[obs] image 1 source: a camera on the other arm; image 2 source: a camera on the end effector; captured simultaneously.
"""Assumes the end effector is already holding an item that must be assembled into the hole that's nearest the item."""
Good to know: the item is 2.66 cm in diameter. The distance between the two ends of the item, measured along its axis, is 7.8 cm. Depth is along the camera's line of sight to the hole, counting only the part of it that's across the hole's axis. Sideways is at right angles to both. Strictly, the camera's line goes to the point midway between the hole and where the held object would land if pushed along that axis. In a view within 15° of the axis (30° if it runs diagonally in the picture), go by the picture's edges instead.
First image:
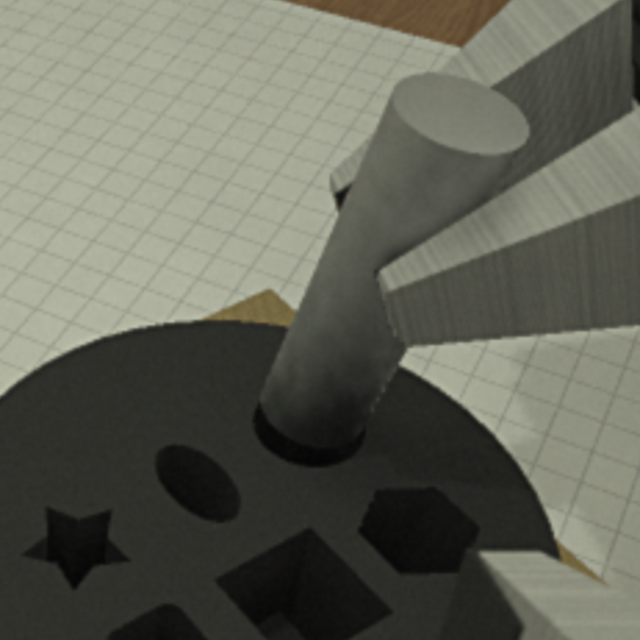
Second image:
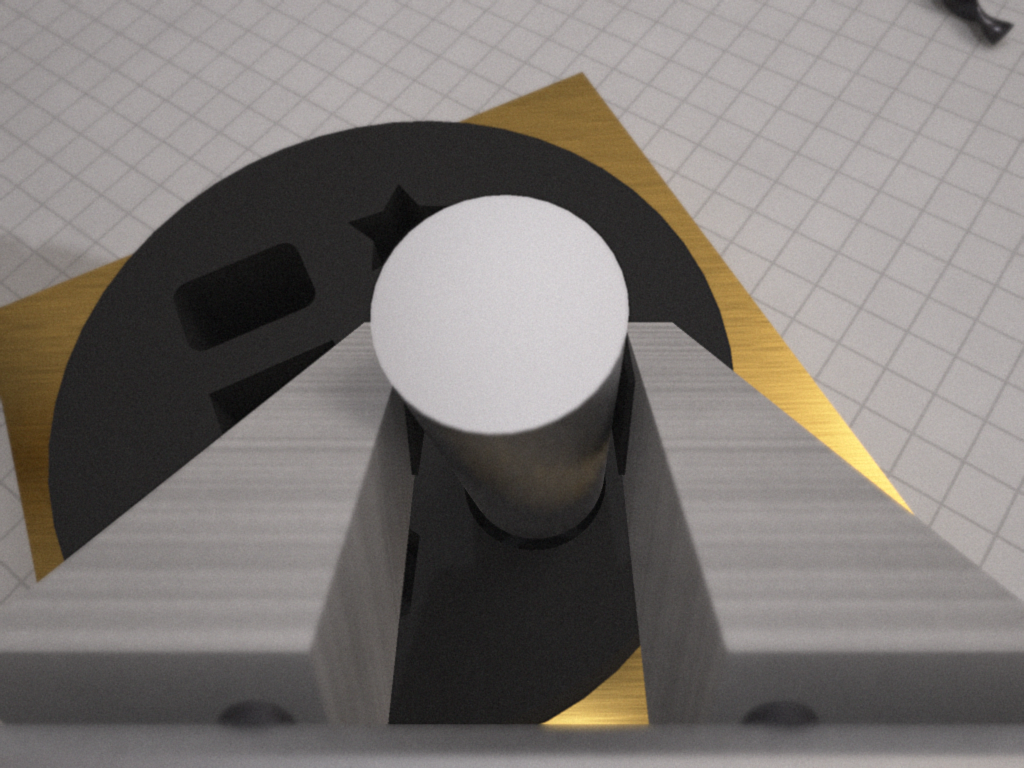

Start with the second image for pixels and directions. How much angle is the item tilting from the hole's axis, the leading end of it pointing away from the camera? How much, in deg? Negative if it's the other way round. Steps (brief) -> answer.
Leading end at (535, 469)
50 mm back along its center line: (517, 391)
If it were straight, that would be at (520, 344)
The difference has a component of 44.0 px towards the camera
At about 6.45 px/mm, that's 44.0 / 6.45 = 6.8 mm
Its upper end leans asin(6.8 / 50) = 8° that way, so its leading end points away from the camera
Final answer: 8
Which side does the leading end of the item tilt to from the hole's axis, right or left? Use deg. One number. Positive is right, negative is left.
1
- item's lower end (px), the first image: (312, 408)
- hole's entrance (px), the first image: (308, 425)
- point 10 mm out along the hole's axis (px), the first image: (317, 396)
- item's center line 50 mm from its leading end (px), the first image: (397, 238)
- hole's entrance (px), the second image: (534, 480)
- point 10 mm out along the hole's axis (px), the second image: (532, 462)
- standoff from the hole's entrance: 5.4 mm
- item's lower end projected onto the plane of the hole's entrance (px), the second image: (537, 479)
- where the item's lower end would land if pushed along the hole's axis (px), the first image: (307, 424)
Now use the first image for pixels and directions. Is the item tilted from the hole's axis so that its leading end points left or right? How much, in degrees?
left, 7°
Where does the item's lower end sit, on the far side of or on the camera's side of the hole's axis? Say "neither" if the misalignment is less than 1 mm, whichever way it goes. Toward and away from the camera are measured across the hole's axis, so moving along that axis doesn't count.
neither
